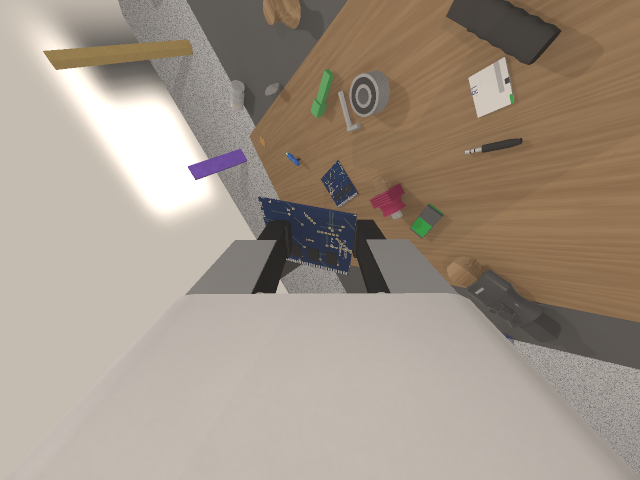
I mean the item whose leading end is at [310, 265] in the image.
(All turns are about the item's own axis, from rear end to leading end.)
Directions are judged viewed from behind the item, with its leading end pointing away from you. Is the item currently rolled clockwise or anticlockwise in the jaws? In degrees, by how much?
17° clockwise

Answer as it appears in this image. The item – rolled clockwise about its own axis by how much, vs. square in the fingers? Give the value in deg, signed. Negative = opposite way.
17
